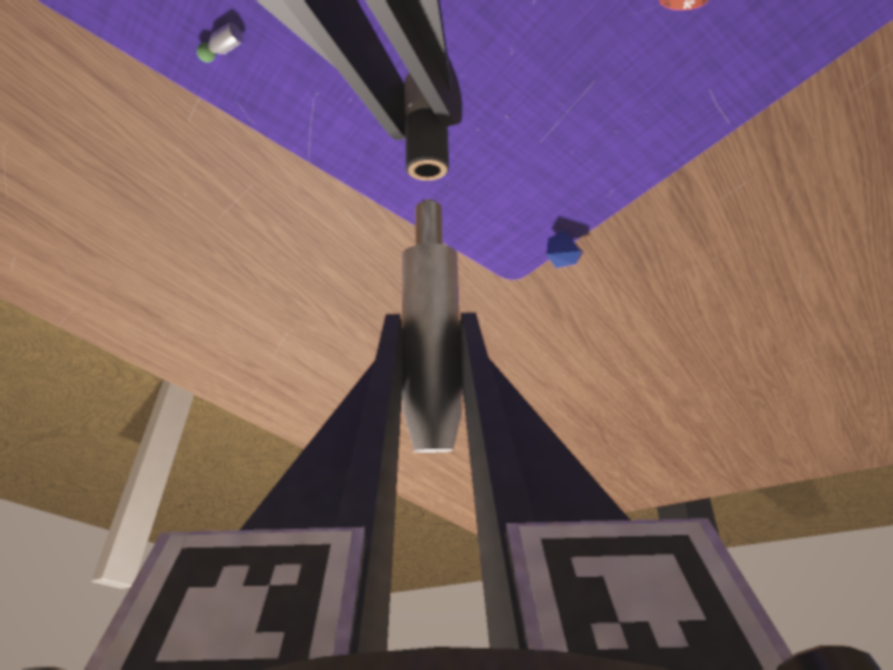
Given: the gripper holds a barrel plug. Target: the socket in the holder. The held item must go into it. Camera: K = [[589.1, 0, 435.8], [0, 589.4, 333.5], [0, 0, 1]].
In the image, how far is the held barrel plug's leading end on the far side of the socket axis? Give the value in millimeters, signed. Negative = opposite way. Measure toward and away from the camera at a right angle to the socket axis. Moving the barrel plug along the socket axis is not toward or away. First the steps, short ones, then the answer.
Tip at (428, 203), socket at (427, 170)
Gap along the axis ≈ 10.3 mm
Pushed straight in, it lands at (427, 157)
Its miss has a component of 12.8 px to the near side
Scale that way ≈ 2.53 px/mm
Offset = 12.8 / 2.53 = 5.1 mm
=> -5.1
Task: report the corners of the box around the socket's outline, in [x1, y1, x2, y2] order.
[413, 163, 441, 177]
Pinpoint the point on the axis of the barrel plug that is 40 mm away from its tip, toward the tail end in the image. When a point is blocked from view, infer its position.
(432, 402)
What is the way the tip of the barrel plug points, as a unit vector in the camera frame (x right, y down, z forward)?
[-0.02, -0.97, 0.25]
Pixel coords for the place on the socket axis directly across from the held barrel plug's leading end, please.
(428, 214)
